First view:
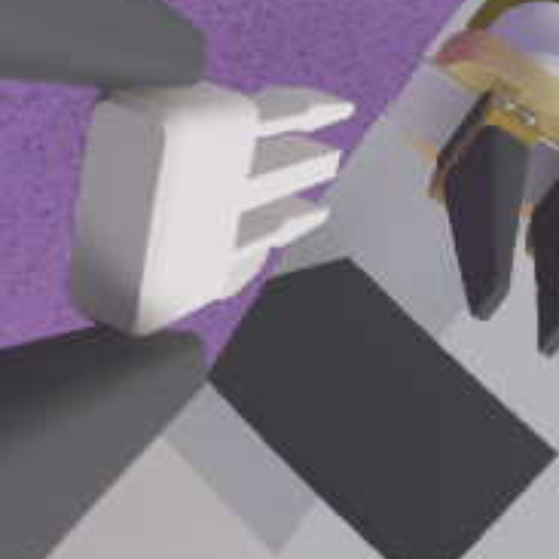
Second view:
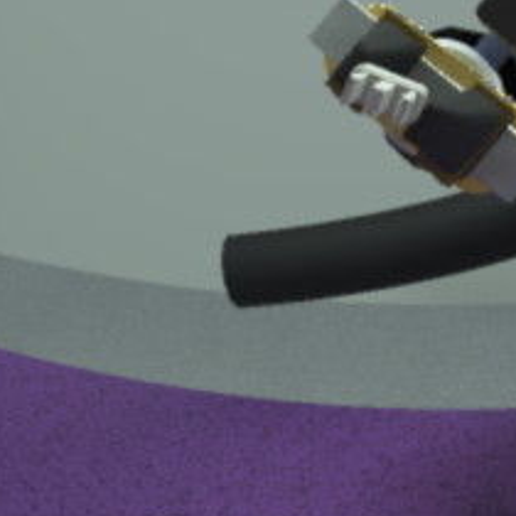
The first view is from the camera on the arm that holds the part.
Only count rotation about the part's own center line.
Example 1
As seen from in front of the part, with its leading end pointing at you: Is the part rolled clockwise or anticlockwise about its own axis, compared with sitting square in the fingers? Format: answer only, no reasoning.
Anticlockwise
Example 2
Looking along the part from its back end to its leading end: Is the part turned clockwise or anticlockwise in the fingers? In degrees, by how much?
Clockwise, 17°
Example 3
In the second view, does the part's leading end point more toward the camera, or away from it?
Toward
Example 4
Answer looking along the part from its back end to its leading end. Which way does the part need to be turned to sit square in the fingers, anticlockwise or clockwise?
Anticlockwise
